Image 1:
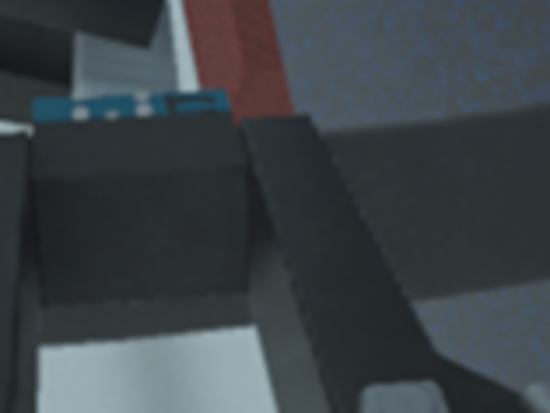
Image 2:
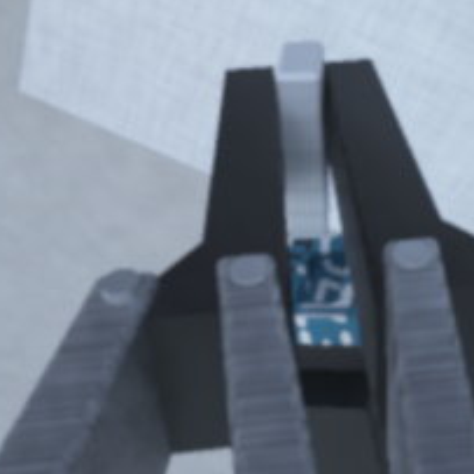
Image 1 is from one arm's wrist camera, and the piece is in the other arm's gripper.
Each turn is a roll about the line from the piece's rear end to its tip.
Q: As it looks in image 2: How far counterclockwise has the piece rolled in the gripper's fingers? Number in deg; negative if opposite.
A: -8

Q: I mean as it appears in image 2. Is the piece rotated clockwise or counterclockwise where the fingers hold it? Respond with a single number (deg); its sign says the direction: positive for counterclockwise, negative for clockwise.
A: -8

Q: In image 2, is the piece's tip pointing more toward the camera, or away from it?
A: Away

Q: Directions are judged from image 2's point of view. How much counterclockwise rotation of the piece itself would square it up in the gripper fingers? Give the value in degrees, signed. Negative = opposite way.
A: 8

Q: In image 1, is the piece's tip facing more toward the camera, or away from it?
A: Toward

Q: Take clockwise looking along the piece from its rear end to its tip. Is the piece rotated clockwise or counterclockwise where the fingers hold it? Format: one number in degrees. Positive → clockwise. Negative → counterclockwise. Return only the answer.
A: 8
